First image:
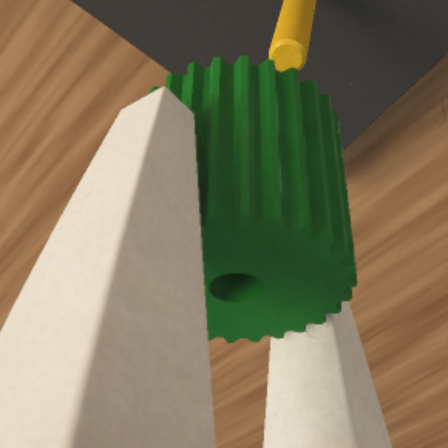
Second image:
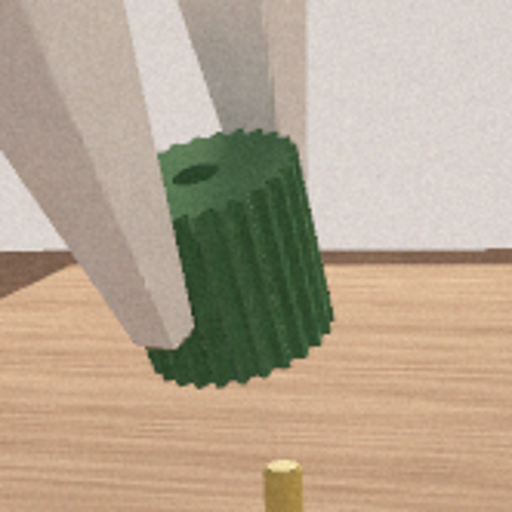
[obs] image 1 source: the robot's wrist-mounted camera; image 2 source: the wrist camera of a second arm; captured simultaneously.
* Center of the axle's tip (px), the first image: (287, 58)
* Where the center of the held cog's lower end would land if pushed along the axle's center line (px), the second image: (248, 460)
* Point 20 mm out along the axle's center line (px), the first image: (272, 122)
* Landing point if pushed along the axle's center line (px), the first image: (255, 74)
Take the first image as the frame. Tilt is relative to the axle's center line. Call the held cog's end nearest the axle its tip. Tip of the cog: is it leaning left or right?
Left.
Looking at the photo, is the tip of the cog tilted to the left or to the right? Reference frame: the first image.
To the left.
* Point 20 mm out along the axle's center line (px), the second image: (275, 326)
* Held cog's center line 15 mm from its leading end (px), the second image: (212, 235)
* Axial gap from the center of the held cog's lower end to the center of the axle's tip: 18.2 mm
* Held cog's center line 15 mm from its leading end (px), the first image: (237, 227)
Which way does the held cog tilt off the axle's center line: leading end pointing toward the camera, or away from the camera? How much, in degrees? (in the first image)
14 degrees toward
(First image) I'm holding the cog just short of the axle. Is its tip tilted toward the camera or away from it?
Toward the camera.
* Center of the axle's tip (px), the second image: (282, 465)
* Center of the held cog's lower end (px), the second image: (241, 336)
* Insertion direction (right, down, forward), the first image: [0.13, -0.62, 0.77]
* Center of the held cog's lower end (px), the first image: (237, 133)
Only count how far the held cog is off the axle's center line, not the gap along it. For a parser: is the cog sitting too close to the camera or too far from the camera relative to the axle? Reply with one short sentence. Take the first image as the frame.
It is too far from the camera.
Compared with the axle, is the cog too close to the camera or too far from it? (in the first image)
Too far
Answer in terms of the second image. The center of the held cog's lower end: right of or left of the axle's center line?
Left
